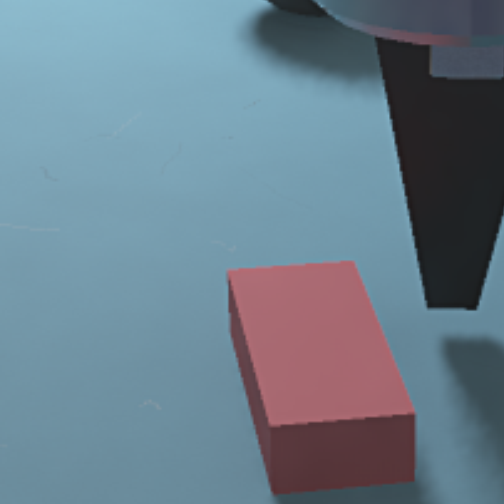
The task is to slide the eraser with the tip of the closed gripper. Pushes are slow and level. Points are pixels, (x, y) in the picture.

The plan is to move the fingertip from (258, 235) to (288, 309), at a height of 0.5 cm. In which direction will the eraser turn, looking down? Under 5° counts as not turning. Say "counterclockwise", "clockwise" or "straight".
straight
